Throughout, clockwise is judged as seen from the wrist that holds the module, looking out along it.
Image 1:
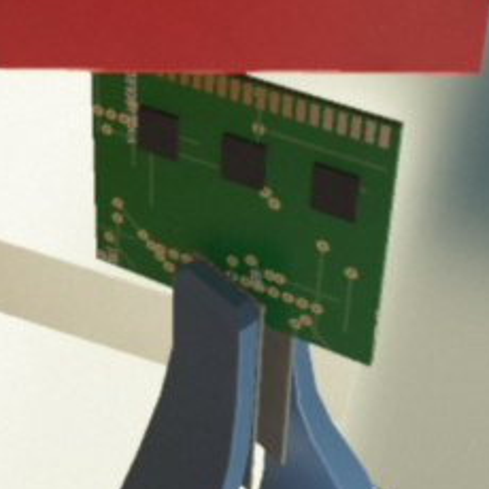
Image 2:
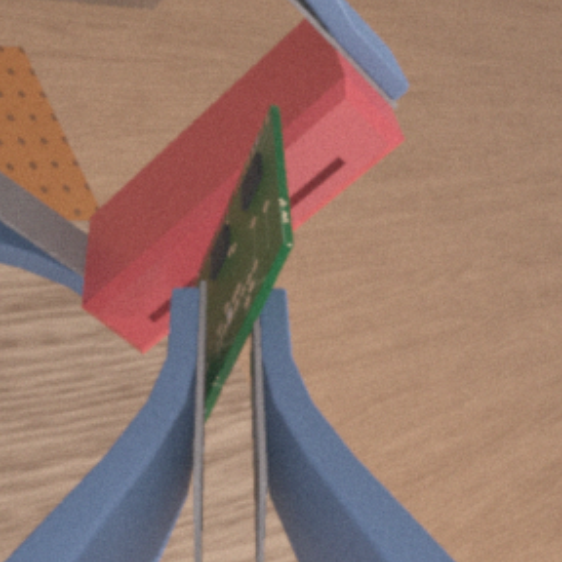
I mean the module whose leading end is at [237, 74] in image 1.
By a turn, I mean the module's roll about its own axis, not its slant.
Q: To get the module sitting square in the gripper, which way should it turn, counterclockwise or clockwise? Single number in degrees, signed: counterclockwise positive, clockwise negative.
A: +21
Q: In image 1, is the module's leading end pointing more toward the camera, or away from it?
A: toward
